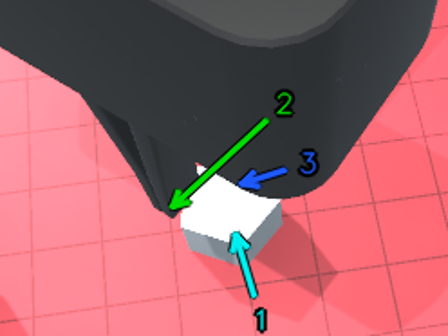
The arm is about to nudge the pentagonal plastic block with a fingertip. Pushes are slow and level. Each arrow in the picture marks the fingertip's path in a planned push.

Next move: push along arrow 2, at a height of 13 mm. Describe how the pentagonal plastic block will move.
It slides, and turns counterclockwise by about 25° (seen from above).
